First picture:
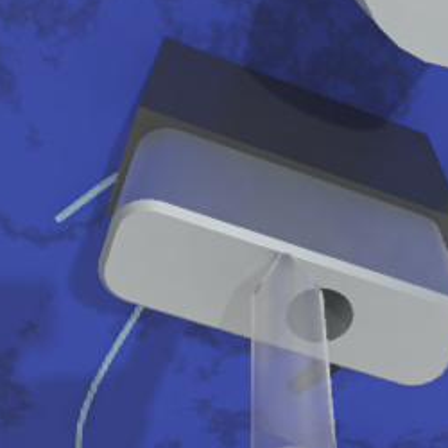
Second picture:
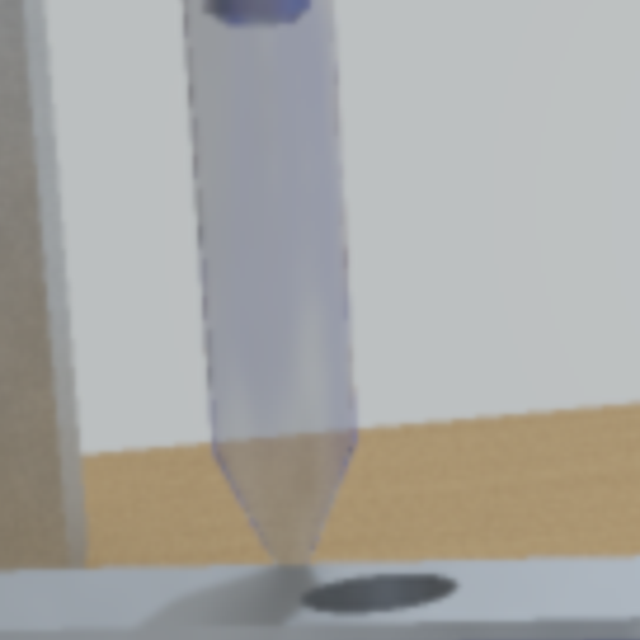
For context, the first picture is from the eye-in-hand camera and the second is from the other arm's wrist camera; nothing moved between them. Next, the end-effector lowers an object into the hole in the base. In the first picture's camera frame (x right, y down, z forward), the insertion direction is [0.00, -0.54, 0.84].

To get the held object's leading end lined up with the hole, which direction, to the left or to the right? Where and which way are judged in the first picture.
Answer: Right

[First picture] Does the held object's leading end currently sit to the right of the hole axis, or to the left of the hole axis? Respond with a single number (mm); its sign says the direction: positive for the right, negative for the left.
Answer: -7

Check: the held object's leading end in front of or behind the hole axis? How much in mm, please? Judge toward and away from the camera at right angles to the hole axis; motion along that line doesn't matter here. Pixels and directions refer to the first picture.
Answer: In front, 18 mm

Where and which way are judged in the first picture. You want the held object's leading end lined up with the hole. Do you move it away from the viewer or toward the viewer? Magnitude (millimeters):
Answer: Away, 18 mm

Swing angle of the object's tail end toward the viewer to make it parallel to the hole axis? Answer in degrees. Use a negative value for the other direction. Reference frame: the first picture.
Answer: 9.7

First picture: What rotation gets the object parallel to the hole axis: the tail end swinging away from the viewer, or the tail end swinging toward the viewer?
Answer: Toward
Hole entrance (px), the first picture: (319, 316)
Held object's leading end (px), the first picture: (285, 258)
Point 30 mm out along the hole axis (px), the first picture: (327, 398)
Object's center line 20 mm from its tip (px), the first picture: (288, 319)
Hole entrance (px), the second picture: (379, 592)
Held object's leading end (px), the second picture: (291, 561)
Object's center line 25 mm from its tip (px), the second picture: (279, 352)
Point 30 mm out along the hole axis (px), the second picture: (360, 318)
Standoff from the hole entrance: 0 mm
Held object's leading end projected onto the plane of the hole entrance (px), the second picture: (292, 565)
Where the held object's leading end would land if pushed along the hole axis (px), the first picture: (285, 257)
